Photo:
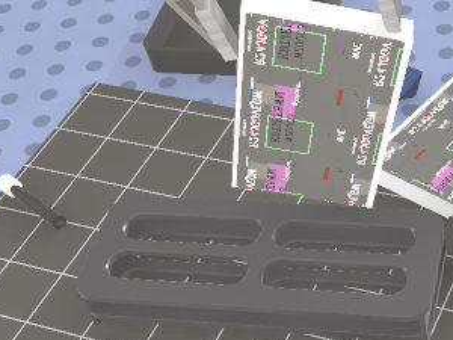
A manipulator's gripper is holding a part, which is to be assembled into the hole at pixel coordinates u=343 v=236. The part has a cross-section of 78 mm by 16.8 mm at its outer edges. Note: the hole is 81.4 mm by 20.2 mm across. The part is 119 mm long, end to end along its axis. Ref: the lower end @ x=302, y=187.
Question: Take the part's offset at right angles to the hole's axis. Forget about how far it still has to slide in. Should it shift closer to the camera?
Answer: Yes
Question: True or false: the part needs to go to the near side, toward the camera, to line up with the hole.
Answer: True
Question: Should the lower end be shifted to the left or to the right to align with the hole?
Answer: right
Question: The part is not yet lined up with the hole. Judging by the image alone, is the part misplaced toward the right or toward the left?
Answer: Toward the left
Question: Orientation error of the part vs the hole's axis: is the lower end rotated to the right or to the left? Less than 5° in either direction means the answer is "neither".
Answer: left
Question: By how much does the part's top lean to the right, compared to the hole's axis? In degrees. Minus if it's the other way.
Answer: +15.1
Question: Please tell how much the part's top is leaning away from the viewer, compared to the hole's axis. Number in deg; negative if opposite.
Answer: -9.4
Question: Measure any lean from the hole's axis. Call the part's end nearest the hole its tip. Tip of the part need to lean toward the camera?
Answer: Yes
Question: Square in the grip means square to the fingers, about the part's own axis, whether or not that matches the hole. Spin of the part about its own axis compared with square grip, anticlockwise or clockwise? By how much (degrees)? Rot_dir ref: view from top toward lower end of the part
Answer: clockwise, 4.7°
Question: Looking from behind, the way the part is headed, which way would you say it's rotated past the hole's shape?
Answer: Counterclockwise.
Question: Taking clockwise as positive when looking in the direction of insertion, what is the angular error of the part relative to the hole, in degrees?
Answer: -7.7°
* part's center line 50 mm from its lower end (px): x=312, y=123
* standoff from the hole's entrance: 23.5 mm
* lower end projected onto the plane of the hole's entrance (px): x=310, y=216
